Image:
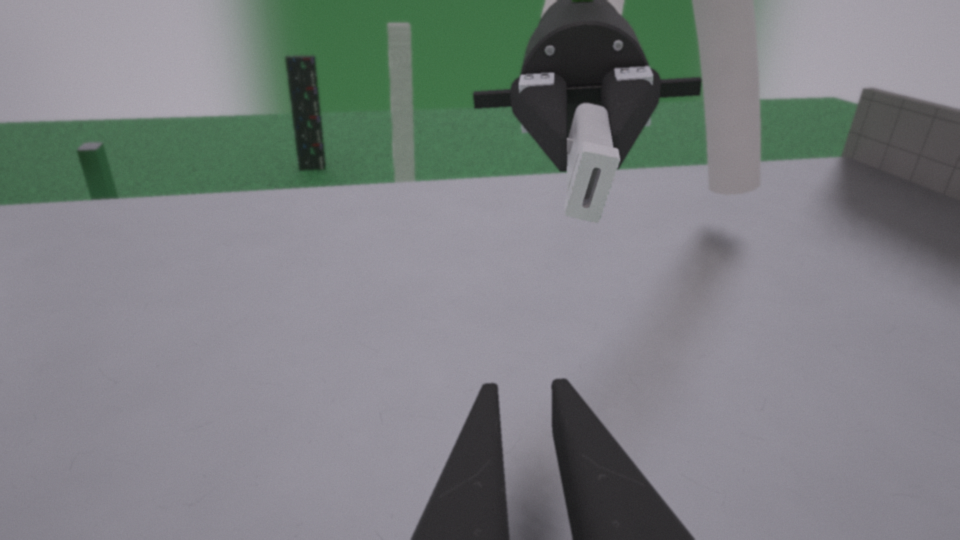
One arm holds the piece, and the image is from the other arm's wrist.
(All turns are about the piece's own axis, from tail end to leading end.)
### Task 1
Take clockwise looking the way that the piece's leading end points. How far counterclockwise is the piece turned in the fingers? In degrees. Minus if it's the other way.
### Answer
+16
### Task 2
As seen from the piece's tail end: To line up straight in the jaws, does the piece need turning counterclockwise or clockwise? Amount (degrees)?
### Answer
16° clockwise
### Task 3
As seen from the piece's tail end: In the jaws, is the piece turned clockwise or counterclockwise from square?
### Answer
Counterclockwise
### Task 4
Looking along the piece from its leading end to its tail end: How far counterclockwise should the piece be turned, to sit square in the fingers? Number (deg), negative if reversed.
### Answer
+16
